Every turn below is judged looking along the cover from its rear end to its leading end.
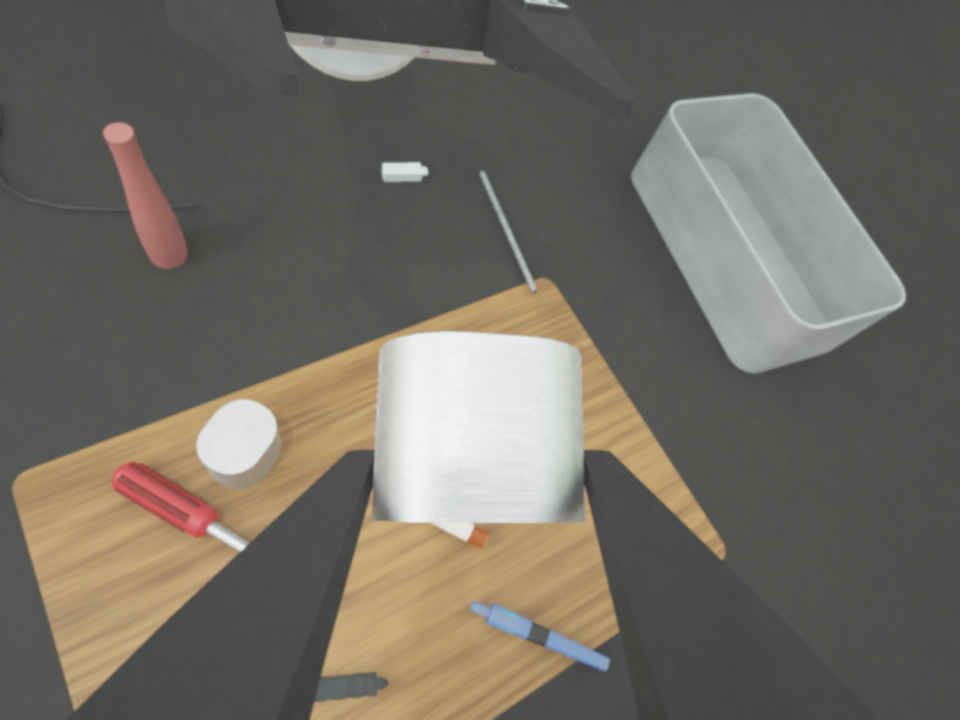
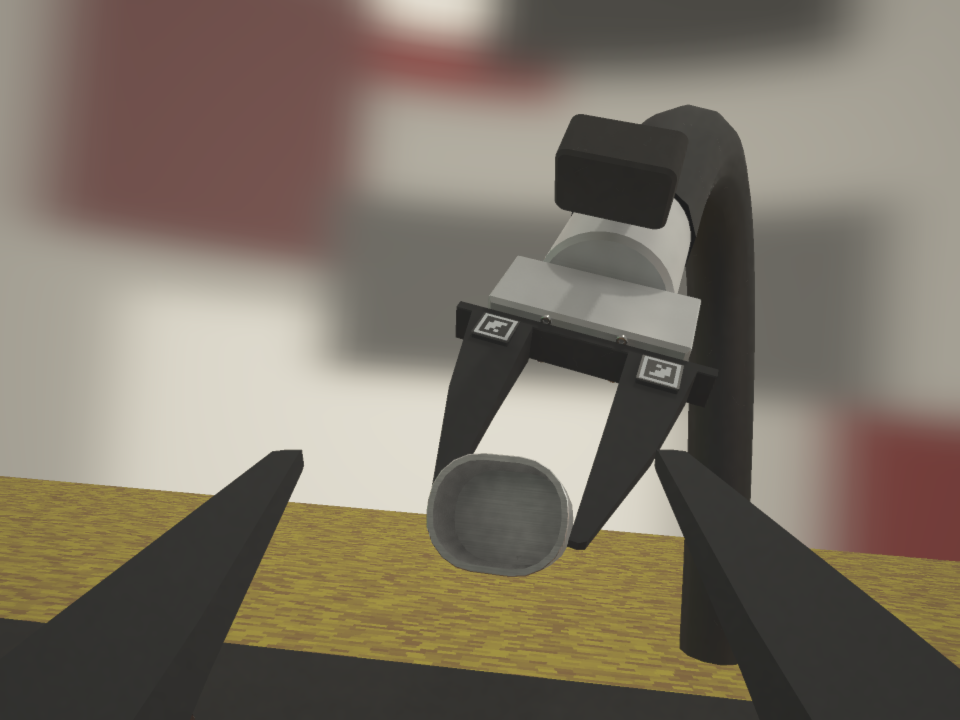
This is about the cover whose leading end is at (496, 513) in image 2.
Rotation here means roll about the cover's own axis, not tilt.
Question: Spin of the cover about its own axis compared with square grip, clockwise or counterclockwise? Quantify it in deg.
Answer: 12.6° clockwise

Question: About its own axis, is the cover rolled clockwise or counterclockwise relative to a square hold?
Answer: Clockwise
